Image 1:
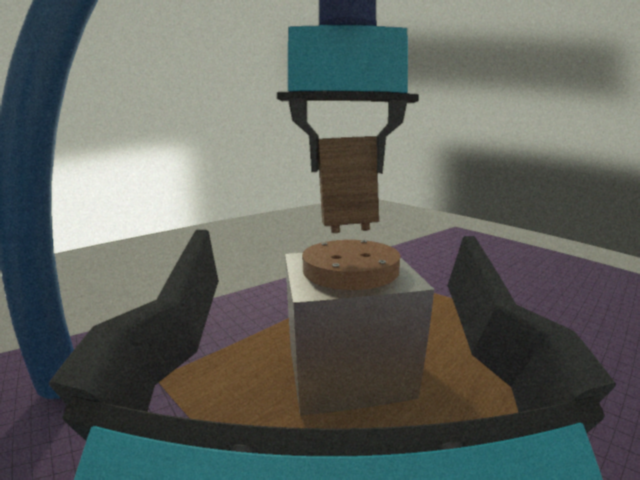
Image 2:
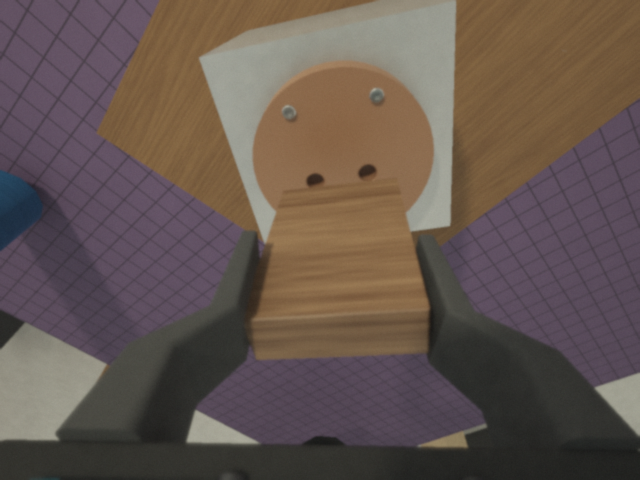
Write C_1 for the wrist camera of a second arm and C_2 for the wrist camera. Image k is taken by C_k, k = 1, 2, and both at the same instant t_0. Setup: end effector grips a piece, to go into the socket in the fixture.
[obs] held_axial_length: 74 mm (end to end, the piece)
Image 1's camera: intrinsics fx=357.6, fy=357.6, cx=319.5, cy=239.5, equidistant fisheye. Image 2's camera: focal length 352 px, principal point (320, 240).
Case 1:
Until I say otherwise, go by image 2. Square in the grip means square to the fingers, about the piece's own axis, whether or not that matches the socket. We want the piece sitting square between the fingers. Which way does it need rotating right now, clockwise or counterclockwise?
It needs rotating clockwise, by 11°.
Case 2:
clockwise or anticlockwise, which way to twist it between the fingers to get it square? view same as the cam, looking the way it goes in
clockwise
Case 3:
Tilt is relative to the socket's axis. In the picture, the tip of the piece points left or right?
right
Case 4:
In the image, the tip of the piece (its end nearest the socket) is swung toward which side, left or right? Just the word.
right
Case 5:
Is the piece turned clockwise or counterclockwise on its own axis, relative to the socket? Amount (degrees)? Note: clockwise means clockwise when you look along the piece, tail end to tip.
Clockwise, 2 degrees
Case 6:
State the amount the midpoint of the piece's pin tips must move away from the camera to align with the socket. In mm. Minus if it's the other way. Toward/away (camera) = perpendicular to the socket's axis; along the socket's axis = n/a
3
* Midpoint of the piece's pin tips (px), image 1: (350, 231)
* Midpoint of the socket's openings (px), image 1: (351, 256)
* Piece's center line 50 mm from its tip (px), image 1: (347, 168)
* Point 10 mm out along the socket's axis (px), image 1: (351, 244)
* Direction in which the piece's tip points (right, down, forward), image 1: [0.06, 0.96, 0.27]
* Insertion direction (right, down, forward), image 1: [0.02, 0.96, 0.28]
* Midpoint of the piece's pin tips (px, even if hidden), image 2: (341, 192)
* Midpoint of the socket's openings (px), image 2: (341, 178)
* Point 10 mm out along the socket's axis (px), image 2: (341, 188)
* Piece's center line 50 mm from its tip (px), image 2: (338, 272)
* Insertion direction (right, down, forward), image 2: [0.02, -0.59, 0.81]
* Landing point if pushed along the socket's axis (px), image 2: (340, 172)
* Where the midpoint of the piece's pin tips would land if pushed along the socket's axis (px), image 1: (350, 254)
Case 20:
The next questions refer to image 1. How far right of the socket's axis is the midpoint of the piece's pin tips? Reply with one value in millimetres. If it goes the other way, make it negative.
-1
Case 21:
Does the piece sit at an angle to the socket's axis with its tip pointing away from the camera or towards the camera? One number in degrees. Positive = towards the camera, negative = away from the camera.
1
